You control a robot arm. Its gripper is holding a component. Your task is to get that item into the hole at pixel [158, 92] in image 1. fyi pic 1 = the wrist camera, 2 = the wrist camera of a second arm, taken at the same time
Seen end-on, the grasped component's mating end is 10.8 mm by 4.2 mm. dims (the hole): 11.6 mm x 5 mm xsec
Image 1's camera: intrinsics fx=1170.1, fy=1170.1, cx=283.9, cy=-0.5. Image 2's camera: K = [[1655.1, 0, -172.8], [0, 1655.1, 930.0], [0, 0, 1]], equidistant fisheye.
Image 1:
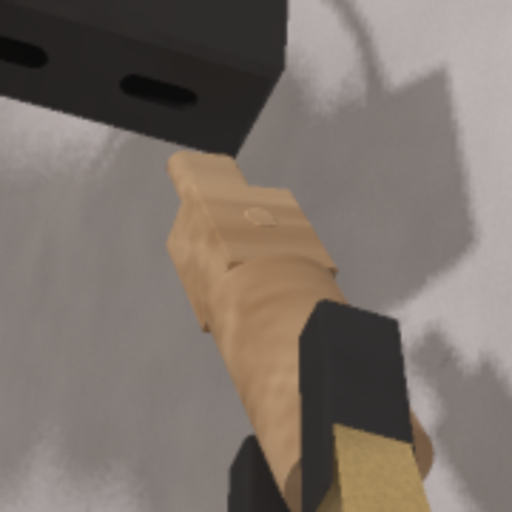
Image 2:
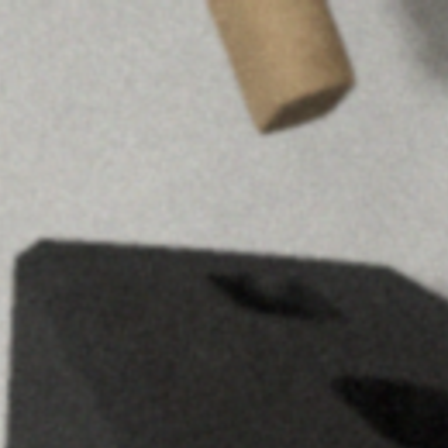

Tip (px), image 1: (201, 165)
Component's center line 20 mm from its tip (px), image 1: (247, 253)
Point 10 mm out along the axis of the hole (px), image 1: (149, 146)
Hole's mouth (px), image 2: (273, 295)
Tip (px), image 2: (306, 110)
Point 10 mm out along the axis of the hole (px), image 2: (290, 80)
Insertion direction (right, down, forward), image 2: [-0.01, 0.85, 0.53]
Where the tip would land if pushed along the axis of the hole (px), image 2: (292, 271)
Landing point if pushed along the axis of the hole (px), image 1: (206, 120)
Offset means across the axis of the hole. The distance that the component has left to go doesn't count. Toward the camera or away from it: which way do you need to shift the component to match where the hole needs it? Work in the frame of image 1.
Toward
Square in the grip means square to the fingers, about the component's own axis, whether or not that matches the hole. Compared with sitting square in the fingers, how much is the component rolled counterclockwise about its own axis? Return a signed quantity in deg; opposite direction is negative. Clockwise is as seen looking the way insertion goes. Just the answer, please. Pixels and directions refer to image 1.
-1
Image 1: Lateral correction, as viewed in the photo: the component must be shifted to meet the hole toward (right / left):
Left
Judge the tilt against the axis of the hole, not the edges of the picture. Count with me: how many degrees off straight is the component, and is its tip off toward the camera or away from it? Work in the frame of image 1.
18 degrees, away from the camera.
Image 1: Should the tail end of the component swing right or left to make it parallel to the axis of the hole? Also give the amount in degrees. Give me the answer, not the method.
20° left
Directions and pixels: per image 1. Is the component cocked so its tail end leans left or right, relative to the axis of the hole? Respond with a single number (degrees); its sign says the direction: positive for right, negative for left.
20
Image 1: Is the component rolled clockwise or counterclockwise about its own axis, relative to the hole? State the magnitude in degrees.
3° clockwise
